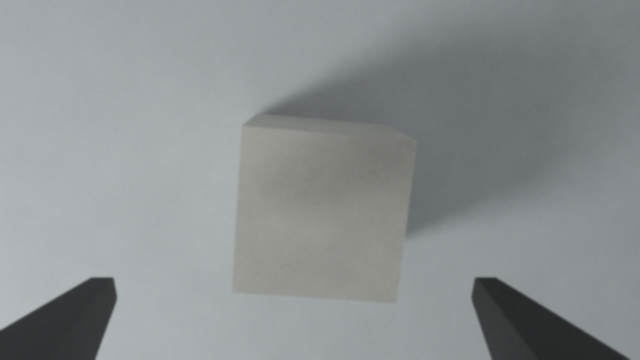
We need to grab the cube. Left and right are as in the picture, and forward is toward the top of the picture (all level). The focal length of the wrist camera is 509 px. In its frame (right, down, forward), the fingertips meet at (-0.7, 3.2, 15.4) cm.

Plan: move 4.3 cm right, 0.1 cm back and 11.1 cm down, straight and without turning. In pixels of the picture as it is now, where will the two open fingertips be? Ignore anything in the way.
(277, 200) and (483, 201)

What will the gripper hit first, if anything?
The cube

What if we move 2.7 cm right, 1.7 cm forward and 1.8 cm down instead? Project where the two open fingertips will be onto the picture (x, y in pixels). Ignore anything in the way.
(214, 216) and (536, 217)

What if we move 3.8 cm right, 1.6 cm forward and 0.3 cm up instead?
(242, 238) and (605, 239)
